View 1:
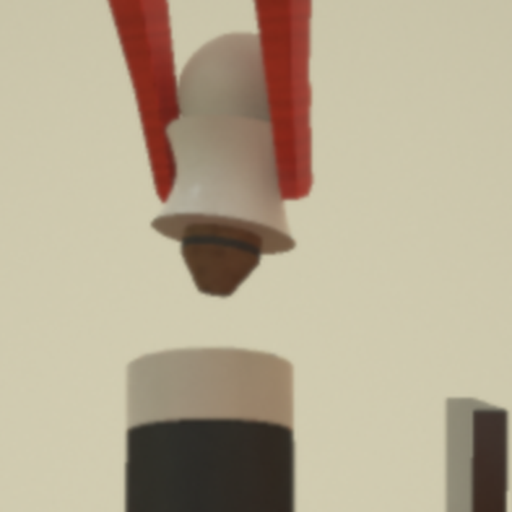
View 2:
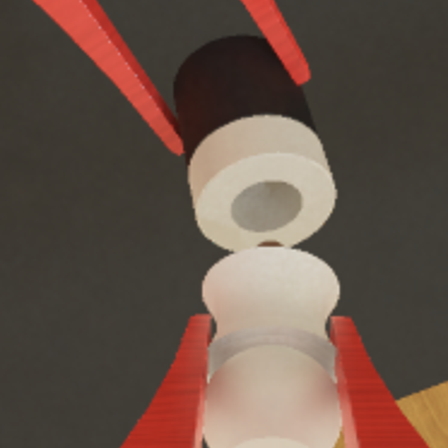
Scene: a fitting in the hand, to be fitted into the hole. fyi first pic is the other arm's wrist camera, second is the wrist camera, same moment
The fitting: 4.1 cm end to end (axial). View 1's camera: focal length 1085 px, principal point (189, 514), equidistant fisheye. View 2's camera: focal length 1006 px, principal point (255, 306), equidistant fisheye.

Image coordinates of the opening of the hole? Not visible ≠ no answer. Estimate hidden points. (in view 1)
(209, 366)

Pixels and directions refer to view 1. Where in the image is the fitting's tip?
(214, 293)

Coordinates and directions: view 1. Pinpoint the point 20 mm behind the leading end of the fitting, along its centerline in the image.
(233, 169)

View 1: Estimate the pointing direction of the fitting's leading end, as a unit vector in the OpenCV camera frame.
[-0.15, 0.99, 0.01]

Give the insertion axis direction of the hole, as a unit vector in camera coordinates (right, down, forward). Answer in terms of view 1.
[0.00, 1.00, -0.09]

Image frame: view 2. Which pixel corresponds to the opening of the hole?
(266, 206)

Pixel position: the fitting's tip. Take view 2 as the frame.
(270, 250)

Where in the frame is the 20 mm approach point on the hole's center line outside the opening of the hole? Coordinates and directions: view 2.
(288, 292)

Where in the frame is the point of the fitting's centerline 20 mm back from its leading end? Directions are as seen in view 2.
(271, 344)

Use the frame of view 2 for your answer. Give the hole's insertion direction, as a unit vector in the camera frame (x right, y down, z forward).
[-0.17, -0.77, 0.61]

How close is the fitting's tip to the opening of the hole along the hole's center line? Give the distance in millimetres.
11 mm

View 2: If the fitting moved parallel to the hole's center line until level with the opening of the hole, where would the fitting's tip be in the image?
(259, 204)

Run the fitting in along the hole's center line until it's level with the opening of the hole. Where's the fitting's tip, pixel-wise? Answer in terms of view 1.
(214, 363)

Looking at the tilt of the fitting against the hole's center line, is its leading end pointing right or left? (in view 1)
left

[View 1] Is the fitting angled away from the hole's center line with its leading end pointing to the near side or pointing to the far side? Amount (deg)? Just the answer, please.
6° to the far side

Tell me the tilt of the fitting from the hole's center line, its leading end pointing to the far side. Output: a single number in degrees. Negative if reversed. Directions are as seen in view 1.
6

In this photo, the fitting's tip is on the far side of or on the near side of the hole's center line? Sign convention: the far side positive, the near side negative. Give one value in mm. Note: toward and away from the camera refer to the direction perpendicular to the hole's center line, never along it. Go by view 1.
-1
